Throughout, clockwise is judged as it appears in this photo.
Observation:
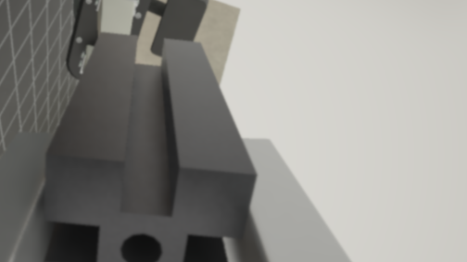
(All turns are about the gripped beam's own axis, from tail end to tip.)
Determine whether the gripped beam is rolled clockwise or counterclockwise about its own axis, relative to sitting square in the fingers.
Clockwise

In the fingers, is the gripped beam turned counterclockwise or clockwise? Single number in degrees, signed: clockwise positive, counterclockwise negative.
5
